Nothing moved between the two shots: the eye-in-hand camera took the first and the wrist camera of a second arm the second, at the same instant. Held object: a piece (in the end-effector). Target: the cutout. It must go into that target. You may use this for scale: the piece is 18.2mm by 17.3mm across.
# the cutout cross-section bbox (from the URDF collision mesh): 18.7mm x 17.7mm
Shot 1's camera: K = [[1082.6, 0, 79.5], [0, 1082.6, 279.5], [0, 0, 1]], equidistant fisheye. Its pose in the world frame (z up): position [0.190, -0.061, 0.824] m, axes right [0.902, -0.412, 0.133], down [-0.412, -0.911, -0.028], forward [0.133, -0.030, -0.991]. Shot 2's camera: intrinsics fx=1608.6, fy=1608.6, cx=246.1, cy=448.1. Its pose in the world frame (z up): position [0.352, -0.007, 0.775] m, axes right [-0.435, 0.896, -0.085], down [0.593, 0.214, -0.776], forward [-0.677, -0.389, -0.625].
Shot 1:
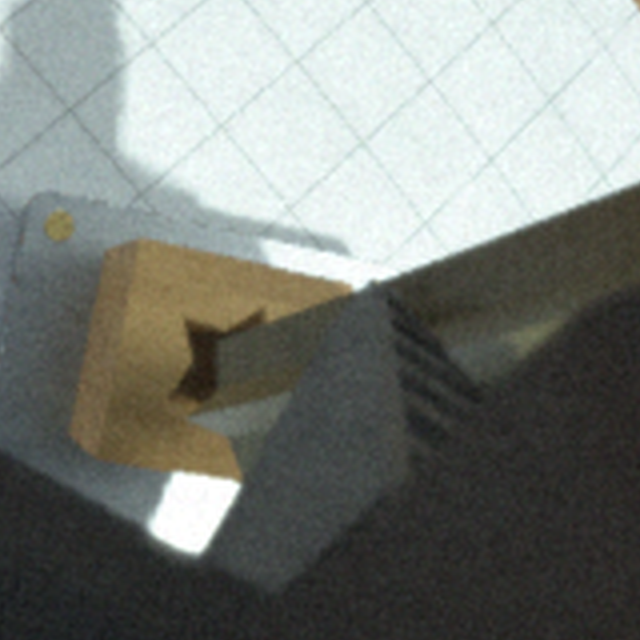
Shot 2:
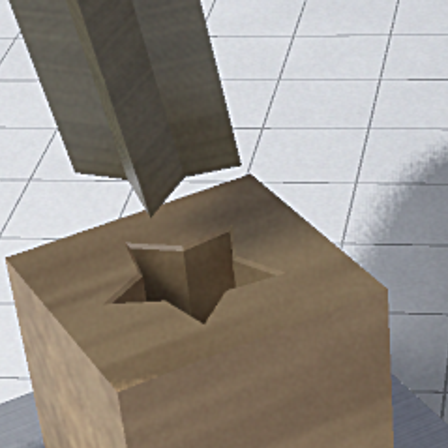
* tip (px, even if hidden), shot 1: x=247, y=408
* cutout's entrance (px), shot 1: x=230, y=370
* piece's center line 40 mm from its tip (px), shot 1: x=466, y=352
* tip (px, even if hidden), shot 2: x=162, y=152
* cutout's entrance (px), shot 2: x=190, y=272
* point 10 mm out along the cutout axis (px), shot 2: x=179, y=193
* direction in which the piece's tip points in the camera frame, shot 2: [0.16, 0.51, 0.84]
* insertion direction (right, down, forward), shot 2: [0.09, 0.78, 0.62]
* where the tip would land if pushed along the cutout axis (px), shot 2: x=175, y=254
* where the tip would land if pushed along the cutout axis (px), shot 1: x=221, y=400
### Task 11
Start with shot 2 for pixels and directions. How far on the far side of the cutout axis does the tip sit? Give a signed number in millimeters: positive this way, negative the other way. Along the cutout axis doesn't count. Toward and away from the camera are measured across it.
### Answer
4.2
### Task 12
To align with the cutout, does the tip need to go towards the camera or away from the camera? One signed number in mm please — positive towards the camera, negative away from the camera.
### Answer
4.2
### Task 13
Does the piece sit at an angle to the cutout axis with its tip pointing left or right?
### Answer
right
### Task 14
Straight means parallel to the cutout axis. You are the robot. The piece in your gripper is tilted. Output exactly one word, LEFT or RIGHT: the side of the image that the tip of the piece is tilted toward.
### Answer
RIGHT
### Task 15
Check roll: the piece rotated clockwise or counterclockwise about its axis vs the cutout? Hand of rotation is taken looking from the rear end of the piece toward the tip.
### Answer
clockwise
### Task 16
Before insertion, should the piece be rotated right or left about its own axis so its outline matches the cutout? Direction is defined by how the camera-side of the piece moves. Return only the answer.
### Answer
right
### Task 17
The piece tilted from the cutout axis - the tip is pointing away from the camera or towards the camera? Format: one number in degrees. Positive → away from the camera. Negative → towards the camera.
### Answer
19
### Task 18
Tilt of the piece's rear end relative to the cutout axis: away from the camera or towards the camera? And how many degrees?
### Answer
towards, 19°
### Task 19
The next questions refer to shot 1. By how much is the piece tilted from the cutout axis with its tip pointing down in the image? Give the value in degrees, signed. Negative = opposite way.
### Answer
16
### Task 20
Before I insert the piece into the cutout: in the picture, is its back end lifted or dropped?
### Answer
Lifted
